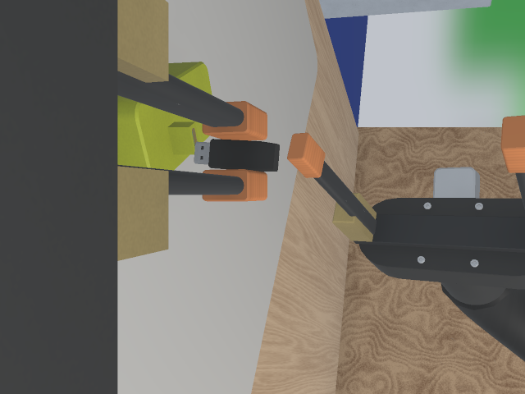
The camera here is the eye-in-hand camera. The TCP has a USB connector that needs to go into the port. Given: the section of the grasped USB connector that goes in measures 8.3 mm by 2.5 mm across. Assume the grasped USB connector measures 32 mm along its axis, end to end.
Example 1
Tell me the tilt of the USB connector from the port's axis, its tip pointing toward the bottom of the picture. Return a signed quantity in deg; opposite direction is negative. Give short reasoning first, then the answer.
Tip at (195,152)
30 mm back along its center line: (270,157)
If it were straight, that would be at (271,153)
The difference has a component of 3.2 px toward the bottom of the picture
At about 2.82 px/mm, that's 3.2 / 2.82 = 1.1 mm
Its tail end leans asin(1.1 / 30) = 2° that way, so its tip points toward the top of the picture
=> -2
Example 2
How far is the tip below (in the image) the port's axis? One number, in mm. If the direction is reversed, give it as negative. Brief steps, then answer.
Tip at (195,152), port at (194,138)
Gap along the axis ≈ 3.7 mm
Pushed straight in, it lands at (186,152)
Its miss has a component of 14.3 px toward the bottom of the picture
Scale that way ≈ 2.62 px/mm
Offset = 14.3 / 2.62 = 5.5 mm
=> 5.5
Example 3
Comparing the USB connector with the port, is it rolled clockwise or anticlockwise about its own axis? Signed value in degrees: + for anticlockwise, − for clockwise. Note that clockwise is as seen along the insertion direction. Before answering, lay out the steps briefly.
Across its tip, its midline runs from (195,163) to (196,141)
Matched to the port, that would run from (197,162) to (194,142)
So it's rolled about 28° clockwise
=> -28
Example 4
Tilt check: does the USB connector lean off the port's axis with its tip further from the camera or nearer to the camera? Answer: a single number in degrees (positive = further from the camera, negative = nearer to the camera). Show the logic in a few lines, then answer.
If it were straight, the USB connector would be seen about 63° from end-on
It's seen about 61° from end-on
Its tail end leans 63 - 61 = 2° nearer to the camera, so its tip points further from the camera
=> 2
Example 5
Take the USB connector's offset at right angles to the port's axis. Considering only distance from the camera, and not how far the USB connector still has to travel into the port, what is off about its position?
It is too close to the camera
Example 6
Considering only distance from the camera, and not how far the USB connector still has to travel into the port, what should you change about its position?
Move it farther from the camera
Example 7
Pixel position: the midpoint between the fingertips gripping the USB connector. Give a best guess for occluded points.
(246,156)
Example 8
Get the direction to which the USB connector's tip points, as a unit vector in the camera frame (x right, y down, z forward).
[-0.93, -0.08, 0.37]
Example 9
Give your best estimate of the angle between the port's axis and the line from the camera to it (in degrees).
63°
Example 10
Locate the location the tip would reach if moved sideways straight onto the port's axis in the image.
(203,138)
